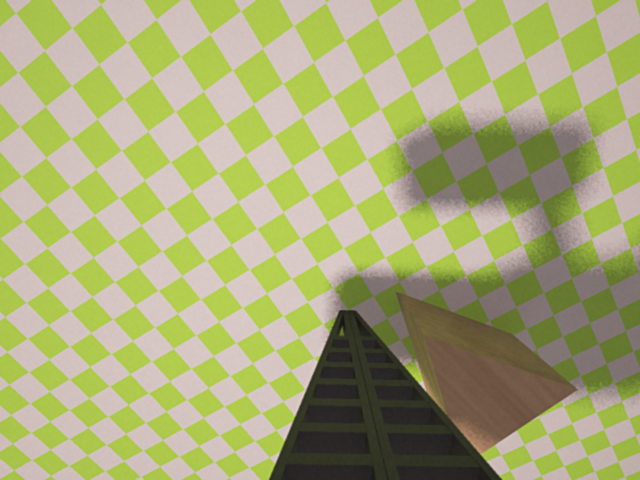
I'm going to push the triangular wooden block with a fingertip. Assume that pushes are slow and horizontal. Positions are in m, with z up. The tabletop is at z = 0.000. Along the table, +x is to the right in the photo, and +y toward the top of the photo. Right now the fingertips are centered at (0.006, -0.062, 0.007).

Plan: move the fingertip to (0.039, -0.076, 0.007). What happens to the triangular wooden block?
It slides, and turns clockwise by about 20° (seen from above).

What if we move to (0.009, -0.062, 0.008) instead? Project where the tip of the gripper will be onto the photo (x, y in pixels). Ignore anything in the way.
(354, 317)

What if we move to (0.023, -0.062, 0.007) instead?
(386, 315)
